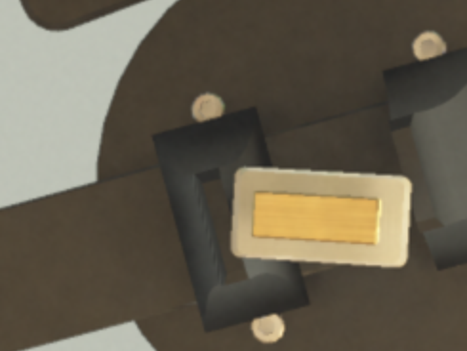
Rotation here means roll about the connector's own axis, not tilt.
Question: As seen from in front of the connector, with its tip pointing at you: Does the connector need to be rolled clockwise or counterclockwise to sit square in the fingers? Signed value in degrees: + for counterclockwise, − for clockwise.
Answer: +19
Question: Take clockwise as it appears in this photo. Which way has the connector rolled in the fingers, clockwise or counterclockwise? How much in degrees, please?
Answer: 19 degrees clockwise
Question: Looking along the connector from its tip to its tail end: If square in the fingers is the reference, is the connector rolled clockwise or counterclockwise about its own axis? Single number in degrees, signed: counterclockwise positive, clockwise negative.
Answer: -19
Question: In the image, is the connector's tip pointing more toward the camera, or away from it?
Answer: toward
